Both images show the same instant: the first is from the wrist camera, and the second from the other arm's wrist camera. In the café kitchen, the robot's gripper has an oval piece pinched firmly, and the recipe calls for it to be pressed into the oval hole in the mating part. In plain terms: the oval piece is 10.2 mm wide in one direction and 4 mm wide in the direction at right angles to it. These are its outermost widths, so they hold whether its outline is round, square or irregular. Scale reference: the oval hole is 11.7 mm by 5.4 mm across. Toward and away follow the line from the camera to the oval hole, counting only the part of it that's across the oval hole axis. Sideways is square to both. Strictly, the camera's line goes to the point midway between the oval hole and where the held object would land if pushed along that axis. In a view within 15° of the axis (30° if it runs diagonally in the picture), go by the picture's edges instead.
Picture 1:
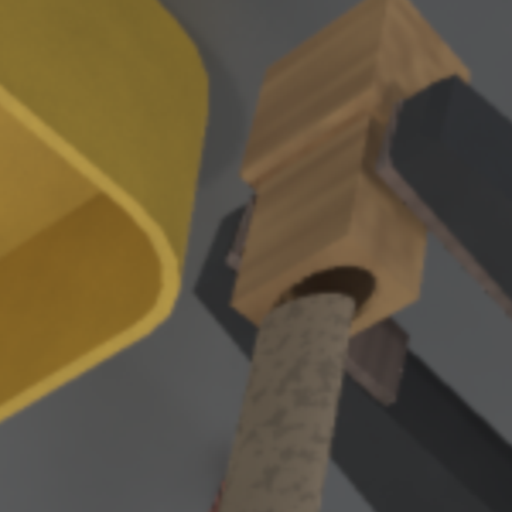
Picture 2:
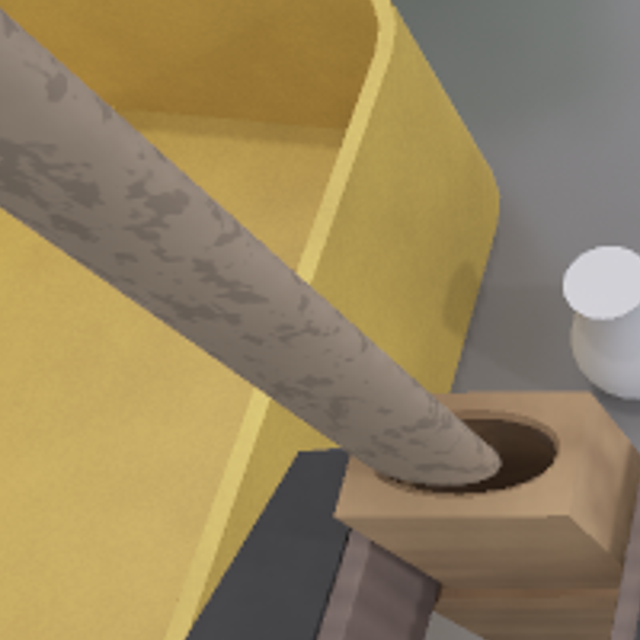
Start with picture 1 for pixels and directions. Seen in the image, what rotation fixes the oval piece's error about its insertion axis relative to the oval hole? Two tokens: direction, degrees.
anticlockwise 10
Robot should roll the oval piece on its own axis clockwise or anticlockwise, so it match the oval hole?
anticlockwise
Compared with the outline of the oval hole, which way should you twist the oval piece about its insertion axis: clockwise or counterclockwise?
Twist it counterclockwise.
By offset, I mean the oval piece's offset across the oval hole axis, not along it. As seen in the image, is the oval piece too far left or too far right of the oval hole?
Too far left
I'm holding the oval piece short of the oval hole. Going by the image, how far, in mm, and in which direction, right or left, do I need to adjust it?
1 mm, right
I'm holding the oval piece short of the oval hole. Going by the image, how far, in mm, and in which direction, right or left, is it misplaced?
1 mm, left
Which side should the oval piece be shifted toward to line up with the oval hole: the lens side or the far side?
the lens side
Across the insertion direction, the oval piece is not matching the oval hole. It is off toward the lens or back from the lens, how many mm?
Back from the lens, 2 mm.
